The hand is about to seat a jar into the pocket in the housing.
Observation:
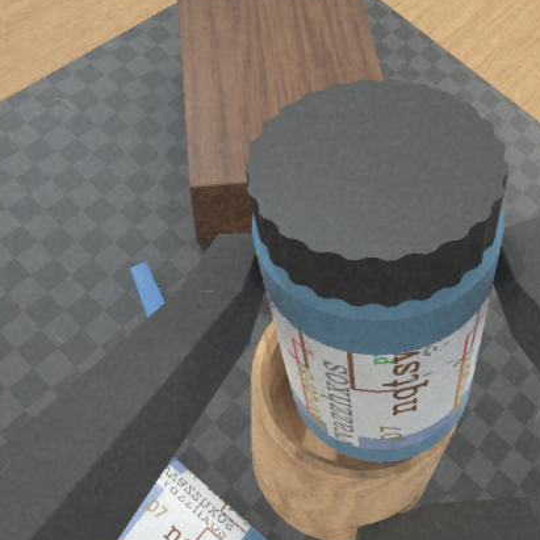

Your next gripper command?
Tilt the jar's tail end 8° right and 5° away from the camera, pivoting on its leading end. Move the jar 5.6 mm left and 3.1 mm away from the camera. Then slide it straight in.
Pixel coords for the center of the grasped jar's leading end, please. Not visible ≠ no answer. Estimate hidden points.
(380, 373)
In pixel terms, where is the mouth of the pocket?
(359, 370)
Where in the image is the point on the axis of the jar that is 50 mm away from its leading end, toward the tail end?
(378, 255)
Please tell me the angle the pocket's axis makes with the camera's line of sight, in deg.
31°
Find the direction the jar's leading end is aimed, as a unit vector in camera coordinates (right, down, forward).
[0.03, 0.69, 0.72]
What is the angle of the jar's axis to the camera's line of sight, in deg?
27°
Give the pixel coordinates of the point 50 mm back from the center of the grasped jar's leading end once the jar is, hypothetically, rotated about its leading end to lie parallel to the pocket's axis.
(415, 247)
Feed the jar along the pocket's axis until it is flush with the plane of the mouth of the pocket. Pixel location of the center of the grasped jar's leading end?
(377, 386)
